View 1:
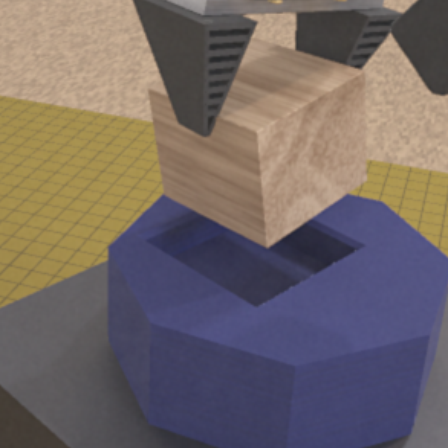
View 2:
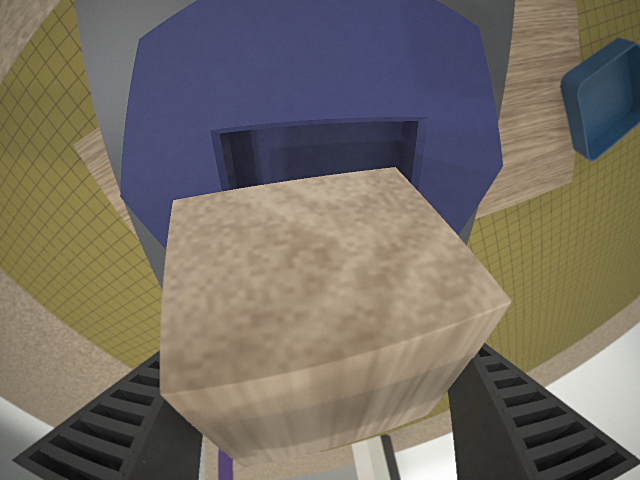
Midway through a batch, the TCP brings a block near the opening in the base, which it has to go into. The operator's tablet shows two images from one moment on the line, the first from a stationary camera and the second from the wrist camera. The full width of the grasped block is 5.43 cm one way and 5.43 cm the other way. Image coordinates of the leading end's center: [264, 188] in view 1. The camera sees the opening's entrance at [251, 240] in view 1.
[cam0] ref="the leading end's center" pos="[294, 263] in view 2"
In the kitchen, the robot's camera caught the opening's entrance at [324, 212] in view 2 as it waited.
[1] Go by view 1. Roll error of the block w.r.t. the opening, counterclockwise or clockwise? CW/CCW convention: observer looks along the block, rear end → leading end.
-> clockwise

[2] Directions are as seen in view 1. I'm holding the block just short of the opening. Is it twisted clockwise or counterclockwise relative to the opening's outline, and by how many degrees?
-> Clockwise, 2 degrees.

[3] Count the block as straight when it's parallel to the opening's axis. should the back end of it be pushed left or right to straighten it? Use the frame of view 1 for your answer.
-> right

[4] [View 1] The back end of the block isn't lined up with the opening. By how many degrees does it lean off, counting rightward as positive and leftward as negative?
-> -8°

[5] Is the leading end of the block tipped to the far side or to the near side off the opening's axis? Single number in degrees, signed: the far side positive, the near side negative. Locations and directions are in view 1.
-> 5

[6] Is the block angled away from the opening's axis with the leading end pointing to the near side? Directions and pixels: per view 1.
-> no

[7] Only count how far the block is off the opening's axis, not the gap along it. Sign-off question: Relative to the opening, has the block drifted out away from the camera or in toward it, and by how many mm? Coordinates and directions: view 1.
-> Out away from the camera, 11.6 mm
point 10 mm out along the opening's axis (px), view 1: [253, 217]
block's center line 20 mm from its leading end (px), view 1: [260, 142]
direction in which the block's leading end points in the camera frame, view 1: [0.10, 0.86, 0.50]
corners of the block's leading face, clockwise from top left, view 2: [173, 199], [394, 166], [371, 301], [221, 334]
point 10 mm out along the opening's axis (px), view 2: [329, 232]
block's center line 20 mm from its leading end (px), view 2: [312, 319]
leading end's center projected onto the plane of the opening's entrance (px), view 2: [291, 228]
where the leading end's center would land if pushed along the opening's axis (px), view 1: [261, 225]

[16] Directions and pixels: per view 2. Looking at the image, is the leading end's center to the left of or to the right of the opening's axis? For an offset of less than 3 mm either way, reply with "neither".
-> left

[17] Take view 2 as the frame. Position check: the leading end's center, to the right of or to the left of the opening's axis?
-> left

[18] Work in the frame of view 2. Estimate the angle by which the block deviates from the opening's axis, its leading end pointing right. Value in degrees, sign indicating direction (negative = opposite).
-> -9

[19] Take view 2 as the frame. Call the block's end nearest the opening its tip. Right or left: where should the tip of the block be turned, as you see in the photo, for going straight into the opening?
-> right

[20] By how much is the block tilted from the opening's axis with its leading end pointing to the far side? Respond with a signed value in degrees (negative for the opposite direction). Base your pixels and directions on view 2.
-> -3

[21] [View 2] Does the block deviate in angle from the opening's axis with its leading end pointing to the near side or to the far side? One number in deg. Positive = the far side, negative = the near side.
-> -3

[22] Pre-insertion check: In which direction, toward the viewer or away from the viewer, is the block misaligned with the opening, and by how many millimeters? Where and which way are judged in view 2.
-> Away from the viewer, 4.3 mm
